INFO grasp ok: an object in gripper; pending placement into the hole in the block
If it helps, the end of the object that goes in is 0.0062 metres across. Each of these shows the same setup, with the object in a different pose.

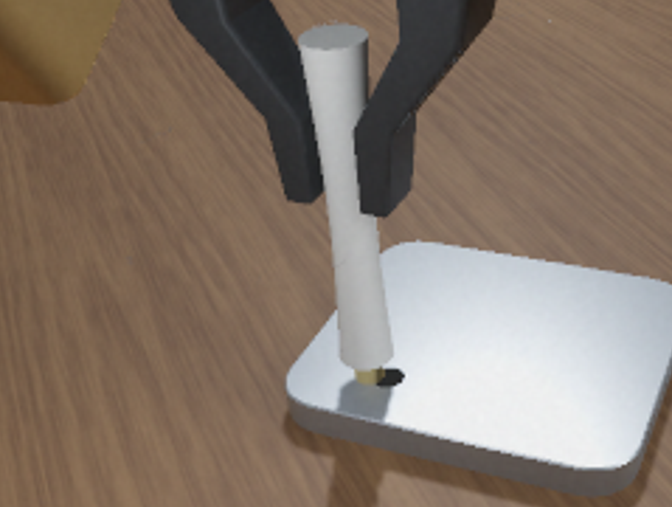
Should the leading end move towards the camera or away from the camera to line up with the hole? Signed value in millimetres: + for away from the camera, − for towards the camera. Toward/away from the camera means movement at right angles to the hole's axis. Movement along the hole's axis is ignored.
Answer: -0.7

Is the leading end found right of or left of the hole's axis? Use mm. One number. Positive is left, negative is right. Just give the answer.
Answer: 4.0

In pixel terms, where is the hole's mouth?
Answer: (388, 377)

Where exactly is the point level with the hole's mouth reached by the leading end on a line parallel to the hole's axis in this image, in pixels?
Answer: (369, 376)

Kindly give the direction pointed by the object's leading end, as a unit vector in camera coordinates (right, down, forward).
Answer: [0.05, 0.74, 0.67]

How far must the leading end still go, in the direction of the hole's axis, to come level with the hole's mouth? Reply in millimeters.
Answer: 0.2 mm

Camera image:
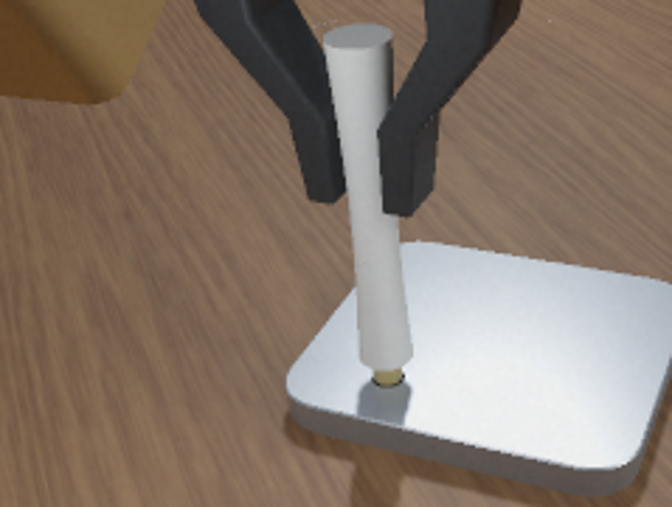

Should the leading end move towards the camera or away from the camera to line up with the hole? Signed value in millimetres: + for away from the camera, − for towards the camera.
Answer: 0.0

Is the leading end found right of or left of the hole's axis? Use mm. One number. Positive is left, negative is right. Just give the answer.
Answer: 0.0

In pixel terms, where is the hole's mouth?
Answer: (388, 377)

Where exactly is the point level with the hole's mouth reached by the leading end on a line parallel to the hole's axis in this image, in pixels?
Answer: (388, 377)

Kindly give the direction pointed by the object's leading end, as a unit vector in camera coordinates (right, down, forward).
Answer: [0.05, 0.74, 0.67]

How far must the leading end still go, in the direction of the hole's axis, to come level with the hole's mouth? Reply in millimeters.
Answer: 0.2 mm

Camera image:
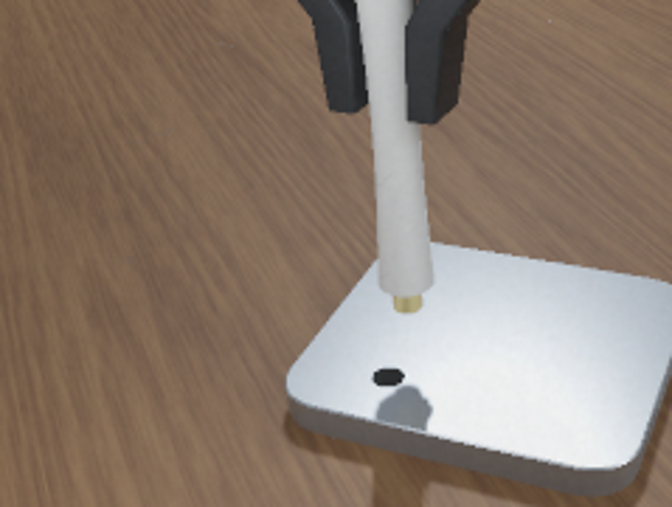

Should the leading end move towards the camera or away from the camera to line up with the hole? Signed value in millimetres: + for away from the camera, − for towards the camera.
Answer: -5.7

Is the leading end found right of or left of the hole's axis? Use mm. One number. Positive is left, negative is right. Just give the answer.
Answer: -5.3

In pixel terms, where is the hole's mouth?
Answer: (388, 377)

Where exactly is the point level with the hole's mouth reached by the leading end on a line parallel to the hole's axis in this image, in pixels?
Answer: (411, 359)

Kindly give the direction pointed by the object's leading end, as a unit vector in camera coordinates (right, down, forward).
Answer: [0.05, 0.74, 0.67]

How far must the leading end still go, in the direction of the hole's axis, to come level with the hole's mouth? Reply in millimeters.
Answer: 13.8 mm

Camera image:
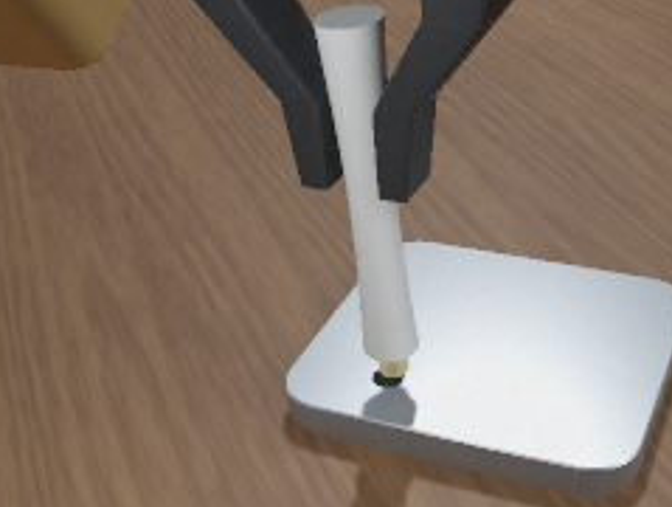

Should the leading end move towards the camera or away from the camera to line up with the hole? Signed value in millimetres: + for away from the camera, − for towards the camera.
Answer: 2.3

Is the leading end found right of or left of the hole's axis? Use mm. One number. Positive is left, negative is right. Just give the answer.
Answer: -1.5

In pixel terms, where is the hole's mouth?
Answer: (388, 377)

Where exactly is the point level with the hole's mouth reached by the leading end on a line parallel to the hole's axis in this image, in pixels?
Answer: (395, 383)

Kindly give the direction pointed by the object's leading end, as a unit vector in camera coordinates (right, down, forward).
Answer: [0.09, 0.75, 0.66]

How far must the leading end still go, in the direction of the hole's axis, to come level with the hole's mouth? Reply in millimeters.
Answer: 3.8 mm

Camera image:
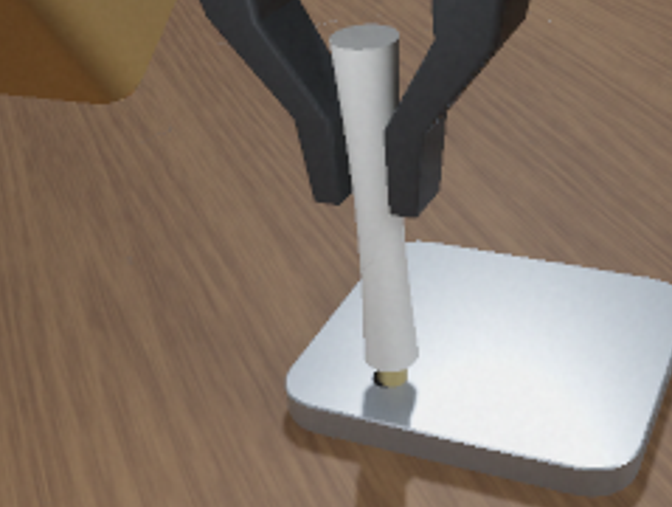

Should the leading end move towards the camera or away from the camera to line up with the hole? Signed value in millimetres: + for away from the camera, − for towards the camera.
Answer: 0.7

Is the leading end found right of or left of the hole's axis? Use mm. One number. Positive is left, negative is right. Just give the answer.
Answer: -1.1

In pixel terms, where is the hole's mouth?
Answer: (388, 377)

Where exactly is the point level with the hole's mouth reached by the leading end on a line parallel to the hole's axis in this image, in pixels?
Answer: (393, 378)

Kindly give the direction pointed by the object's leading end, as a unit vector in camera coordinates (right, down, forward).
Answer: [0.05, 0.74, 0.67]

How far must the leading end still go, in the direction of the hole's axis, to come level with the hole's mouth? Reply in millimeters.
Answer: 0.2 mm

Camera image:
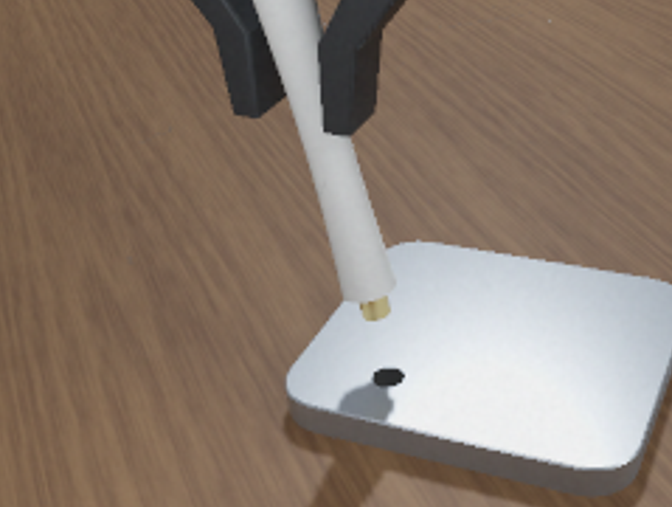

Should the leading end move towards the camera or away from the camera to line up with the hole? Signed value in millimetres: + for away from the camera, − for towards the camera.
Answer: -6.1

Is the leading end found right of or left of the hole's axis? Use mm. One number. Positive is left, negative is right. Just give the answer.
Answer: 1.1

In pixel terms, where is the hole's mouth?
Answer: (388, 377)

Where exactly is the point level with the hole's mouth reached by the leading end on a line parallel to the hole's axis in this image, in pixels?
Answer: (381, 360)

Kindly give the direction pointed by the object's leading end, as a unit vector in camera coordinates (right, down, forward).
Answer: [0.23, 0.77, 0.59]

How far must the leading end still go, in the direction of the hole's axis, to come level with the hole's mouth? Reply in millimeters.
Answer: 12.3 mm

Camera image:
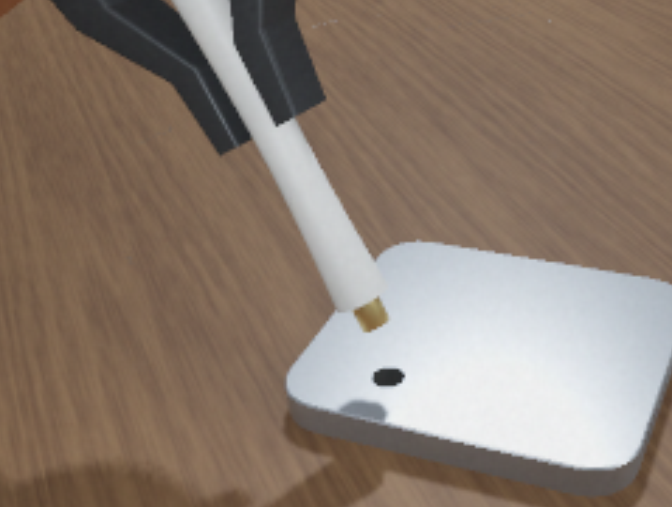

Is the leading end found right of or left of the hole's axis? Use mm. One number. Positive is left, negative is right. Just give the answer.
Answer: 1.4

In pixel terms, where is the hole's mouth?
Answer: (388, 377)

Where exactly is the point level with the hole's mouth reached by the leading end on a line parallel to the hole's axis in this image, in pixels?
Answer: (381, 377)

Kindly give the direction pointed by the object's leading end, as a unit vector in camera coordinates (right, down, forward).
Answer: [0.44, 0.83, 0.34]

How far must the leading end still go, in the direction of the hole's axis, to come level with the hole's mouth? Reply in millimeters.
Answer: 13.6 mm

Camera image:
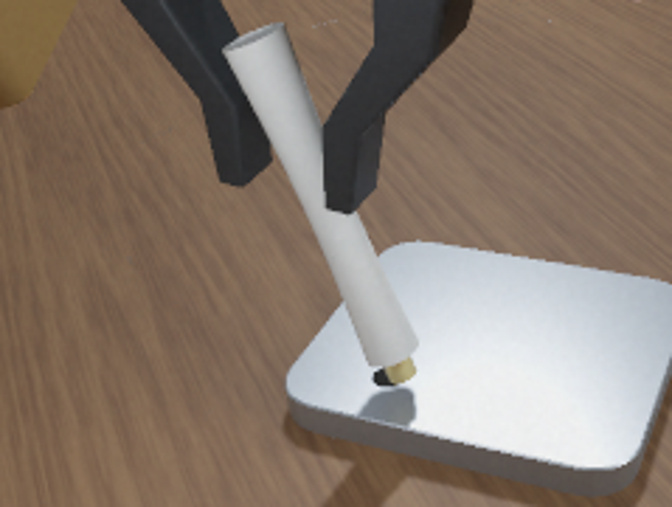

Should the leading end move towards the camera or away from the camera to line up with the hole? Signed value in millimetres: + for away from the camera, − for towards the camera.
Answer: 4.0

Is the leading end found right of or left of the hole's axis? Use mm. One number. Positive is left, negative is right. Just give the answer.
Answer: -3.2

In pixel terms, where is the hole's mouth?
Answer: (388, 377)

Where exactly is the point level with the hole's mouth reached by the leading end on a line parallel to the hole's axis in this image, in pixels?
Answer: (404, 387)

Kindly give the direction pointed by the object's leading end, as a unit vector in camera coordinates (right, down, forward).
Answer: [0.35, 0.77, 0.53]

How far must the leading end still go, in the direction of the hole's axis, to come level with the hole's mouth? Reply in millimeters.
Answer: 3.2 mm
